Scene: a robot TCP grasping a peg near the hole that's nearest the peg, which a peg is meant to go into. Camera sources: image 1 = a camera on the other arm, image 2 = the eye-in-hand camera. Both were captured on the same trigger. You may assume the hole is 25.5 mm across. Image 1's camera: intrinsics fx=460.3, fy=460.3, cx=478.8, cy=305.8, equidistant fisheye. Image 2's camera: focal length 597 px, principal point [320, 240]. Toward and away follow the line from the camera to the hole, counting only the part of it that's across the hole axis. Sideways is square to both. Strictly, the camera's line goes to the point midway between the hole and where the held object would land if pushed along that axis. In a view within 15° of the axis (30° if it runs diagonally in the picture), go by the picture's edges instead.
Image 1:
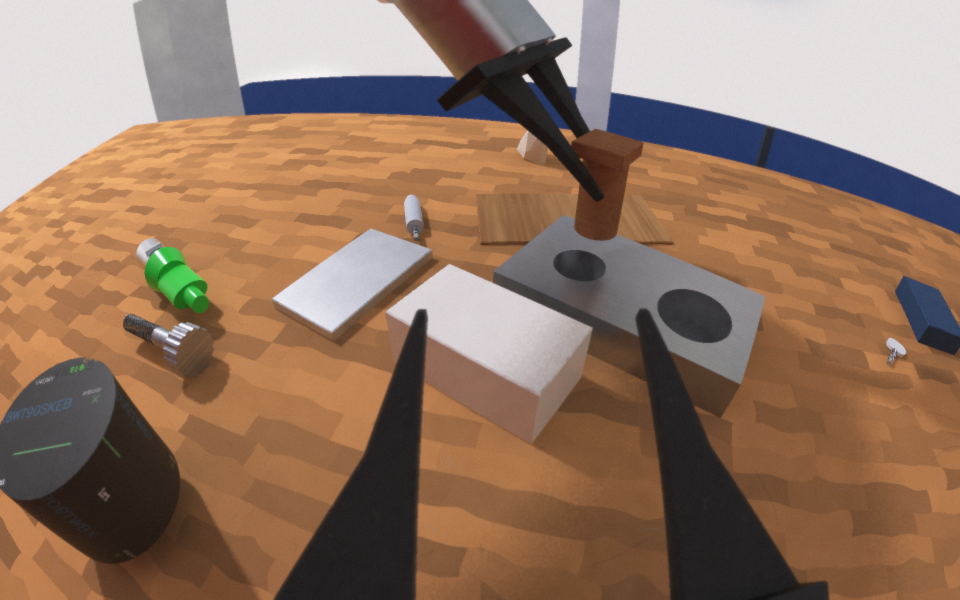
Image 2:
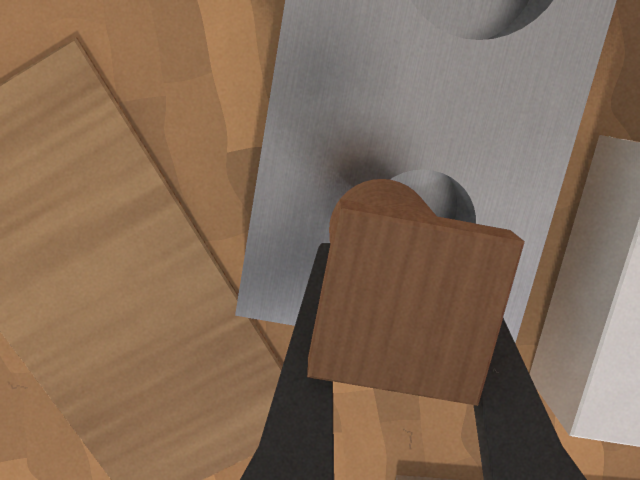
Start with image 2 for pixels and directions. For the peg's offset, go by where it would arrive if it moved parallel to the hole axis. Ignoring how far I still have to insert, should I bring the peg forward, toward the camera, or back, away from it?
I should bring it back.
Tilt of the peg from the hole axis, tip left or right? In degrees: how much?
0 degrees
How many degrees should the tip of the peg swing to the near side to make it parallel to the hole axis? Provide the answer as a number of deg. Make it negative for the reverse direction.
0
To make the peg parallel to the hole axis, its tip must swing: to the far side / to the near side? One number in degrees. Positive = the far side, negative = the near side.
0
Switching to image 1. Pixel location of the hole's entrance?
[579, 264]
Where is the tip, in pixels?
[595, 228]
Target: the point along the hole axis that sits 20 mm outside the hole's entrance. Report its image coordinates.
[585, 228]
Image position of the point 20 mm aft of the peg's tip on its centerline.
[601, 191]
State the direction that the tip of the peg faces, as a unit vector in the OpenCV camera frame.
[0.00, 0.76, 0.65]
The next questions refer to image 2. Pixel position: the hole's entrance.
[420, 225]
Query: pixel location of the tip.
[380, 229]
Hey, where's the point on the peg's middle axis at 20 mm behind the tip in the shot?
[391, 258]
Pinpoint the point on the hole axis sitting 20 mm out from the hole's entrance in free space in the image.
[436, 249]
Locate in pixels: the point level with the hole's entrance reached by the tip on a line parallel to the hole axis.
[373, 213]
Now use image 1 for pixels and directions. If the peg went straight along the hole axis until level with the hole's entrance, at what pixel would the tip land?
[591, 255]
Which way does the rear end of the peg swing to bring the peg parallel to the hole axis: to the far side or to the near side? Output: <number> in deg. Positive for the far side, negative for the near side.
0
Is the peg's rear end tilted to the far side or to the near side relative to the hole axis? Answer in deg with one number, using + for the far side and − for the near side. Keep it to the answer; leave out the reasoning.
0
